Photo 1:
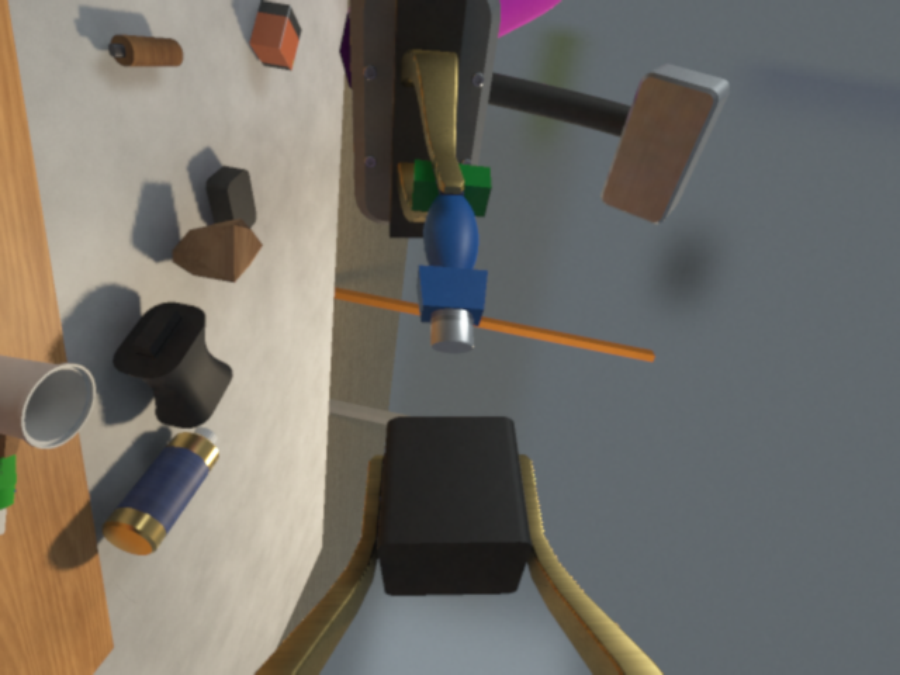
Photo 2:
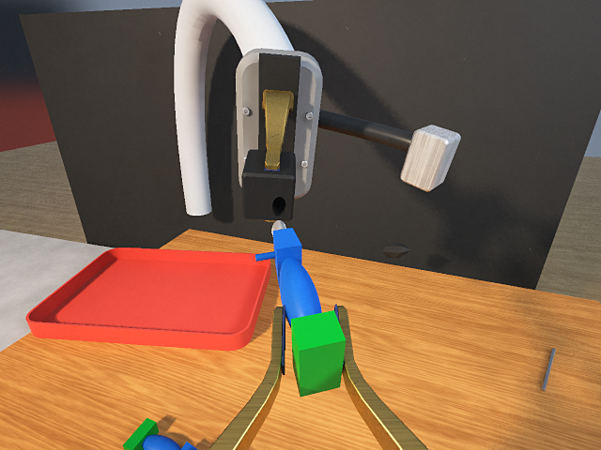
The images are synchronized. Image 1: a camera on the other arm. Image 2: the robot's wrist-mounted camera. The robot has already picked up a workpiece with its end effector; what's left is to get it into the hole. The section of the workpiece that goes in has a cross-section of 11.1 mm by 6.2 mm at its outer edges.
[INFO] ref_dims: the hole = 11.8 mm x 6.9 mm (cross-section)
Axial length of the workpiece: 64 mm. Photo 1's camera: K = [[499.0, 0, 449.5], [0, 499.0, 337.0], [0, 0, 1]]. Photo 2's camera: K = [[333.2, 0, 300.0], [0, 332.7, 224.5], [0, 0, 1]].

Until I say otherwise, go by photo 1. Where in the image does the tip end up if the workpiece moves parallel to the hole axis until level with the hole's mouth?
x=455, y=431
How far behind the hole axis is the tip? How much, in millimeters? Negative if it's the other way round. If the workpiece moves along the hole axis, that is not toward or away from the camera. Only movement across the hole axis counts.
-0.3
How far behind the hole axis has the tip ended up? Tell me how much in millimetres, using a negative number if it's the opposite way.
-0.3
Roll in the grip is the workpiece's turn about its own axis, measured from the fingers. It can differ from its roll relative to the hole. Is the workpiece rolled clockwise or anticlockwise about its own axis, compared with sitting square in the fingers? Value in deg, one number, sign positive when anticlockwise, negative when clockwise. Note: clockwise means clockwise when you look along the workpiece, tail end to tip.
1
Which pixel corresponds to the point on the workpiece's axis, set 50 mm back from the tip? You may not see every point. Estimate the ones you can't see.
x=450, y=209
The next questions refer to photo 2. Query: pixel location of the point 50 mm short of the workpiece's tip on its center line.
x=308, y=327
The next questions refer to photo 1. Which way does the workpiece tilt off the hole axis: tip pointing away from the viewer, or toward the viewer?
Away
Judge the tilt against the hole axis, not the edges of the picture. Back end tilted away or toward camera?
toward
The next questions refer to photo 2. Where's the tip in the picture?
x=278, y=230
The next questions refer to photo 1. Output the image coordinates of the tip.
x=452, y=347
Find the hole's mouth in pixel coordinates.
x=432, y=432
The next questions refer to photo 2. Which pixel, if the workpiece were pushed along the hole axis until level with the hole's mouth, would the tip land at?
x=280, y=198
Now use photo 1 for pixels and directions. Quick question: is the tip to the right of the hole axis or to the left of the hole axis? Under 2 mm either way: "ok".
Right
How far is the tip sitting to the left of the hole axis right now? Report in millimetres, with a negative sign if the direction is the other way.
-5.1
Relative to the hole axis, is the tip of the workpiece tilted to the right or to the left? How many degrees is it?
Left, 1°
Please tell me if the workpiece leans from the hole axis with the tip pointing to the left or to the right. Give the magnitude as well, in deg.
Left, 1°
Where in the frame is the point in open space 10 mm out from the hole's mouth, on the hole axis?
x=432, y=396
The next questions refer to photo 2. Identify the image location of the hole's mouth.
x=279, y=206
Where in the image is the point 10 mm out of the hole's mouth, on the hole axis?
x=278, y=218
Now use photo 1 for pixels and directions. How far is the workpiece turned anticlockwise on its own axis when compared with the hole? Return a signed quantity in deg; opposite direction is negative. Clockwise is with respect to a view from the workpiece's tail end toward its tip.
5
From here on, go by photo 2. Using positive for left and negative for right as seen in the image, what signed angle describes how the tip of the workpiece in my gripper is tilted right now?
12°
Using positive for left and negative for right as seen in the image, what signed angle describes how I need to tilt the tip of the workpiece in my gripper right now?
-12°
